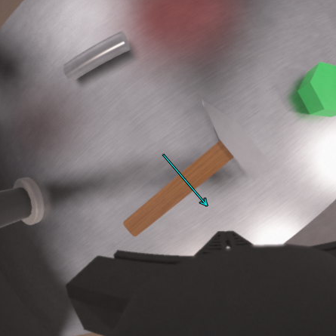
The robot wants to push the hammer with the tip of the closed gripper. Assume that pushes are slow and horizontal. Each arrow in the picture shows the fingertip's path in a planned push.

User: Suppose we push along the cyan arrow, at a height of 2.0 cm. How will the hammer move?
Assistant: It slides, and turns counterclockwise by about 35° (seen from above).
